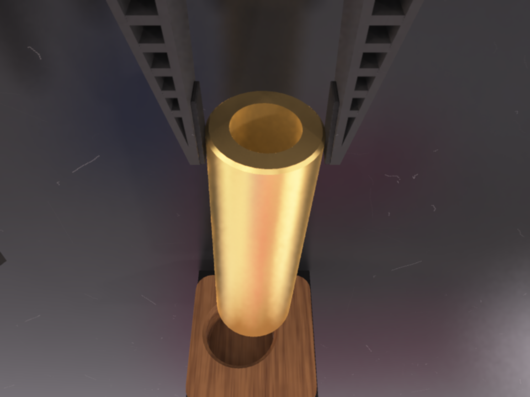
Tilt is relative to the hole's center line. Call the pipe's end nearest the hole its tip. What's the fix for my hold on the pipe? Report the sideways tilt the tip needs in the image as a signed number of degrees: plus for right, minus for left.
2.9°
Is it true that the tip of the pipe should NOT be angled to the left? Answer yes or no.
yes
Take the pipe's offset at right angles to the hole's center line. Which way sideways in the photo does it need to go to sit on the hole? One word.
left
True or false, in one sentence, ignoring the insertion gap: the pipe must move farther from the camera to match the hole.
False, it must not move farther from the camera.
